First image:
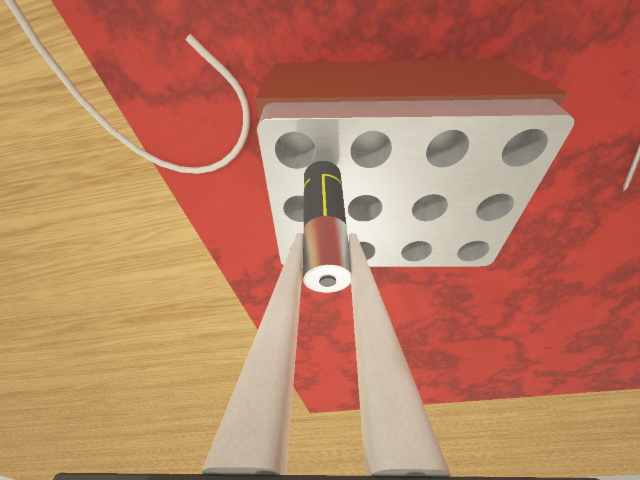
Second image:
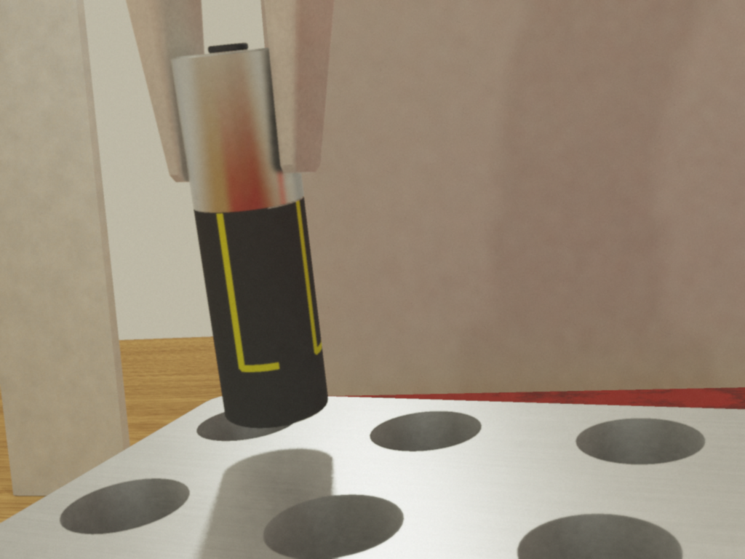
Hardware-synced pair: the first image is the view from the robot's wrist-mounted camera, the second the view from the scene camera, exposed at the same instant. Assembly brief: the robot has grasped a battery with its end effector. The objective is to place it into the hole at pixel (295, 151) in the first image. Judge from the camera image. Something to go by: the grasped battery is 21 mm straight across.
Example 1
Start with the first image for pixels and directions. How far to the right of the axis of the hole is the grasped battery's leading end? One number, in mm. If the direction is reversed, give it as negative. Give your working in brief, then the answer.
Tip at (322, 176), hole at (295, 151)
Gap along the axis ≈ 7.9 mm
Pushed straight in, it lands at (322, 168)
Its miss has a component of 28.4 px to the right
Scale that way ≈ 1.76 px/mm
Offset = 28.4 / 1.76 = 16.1 mm
Answer: 16.1
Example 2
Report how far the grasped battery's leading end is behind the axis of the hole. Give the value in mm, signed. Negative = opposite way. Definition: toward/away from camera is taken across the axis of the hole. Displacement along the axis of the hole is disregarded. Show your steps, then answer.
The first image: tip at (322, 176), hole at (295, 151)
The second image: tip at (277, 407), hole at (248, 422)
Let g be the gap along the axis, d the offset away from the first image's camera, and s the offset to the right in the first image
s ≈ 16.1 mm
In the first image it looks 10.9 mm out along the axis: 0.51 g + 0.86 d - 0.08 s = 10.9
In the second image it looks 1.9 mm out along the axis: 0.95 g - 0.24 d - 0.2 s = 1.9
Solving: g = 7.8 mm, d = 9.5 mm
Answer: 9.5
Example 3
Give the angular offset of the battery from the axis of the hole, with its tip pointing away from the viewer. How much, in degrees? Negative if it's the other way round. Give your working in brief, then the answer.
If it were straight, the battery would be seen about 34° from end-on
It's seen about 38° from end-on
Its tail end leans 38 - 34 = 4° away from the viewer, so its tip points toward the viewer
Answer: -4
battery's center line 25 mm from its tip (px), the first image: (324, 206)
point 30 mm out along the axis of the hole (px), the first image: (291, 183)
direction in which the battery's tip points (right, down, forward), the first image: [-0.03, -0.77, 0.63]
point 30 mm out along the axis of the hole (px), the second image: (229, 289)
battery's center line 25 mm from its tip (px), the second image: (260, 288)
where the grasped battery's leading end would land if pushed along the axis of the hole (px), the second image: (282, 444)
